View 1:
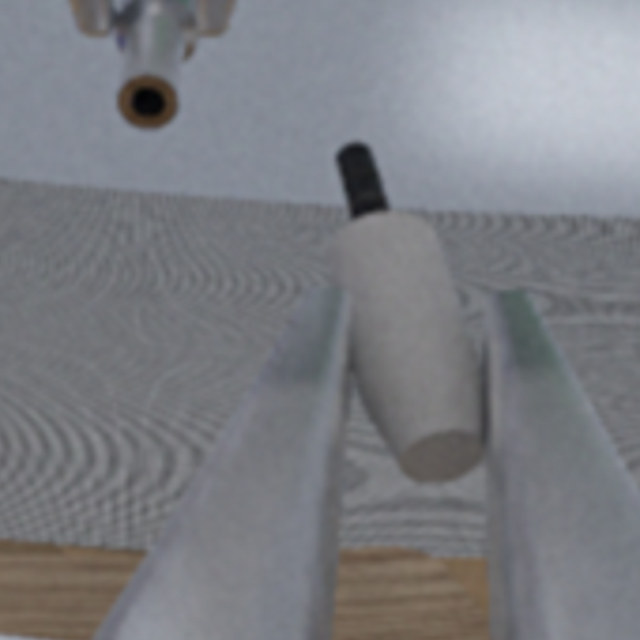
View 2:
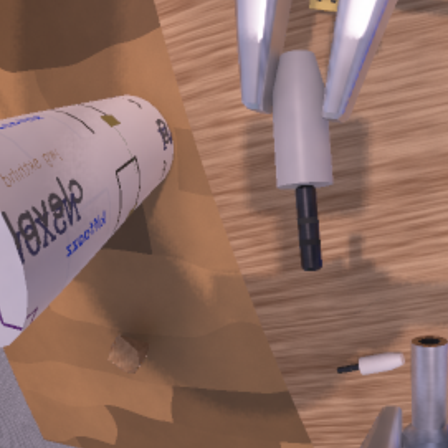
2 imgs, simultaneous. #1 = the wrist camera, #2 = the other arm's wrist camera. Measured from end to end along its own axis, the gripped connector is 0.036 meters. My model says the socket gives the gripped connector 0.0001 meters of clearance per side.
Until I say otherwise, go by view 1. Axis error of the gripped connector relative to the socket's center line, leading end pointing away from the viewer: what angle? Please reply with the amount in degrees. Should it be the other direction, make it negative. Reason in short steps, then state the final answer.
Leading end at (353, 153)
30 mm back along its center line: (423, 394)
If it were straight, that would be at (386, 351)
The difference has a component of 48.1 px away from the viewer
At about 10.64 px/mm, that's 48.1 / 10.64 = 4.5 mm
Its rear end leans asin(4.5 / 30) = 9° that way, so its leading end points toward the viewer
Answer: -9

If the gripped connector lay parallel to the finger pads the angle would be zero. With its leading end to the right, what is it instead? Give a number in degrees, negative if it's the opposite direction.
-13

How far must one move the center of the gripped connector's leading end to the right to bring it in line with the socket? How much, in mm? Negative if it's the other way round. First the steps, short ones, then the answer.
Leading end at (353, 153), socket at (147, 102)
Gap along the axis ≈ 12.0 mm
Pushed straight in, it lands at (343, 94)
Its miss has a component of 196.1 px to the right
Scale that way ≈ 10.25 px/mm
Offset = 196.1 / 10.25 = 19.1 mm
Answer: -19.1

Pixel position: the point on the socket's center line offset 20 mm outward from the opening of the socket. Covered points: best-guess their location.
(135, 207)

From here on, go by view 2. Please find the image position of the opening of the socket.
(429, 341)

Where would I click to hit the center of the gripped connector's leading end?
(312, 270)

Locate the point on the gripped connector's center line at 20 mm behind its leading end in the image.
(302, 149)

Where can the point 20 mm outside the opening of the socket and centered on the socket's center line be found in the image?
(429, 222)

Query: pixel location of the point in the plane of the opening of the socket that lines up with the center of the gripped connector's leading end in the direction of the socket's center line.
(314, 340)
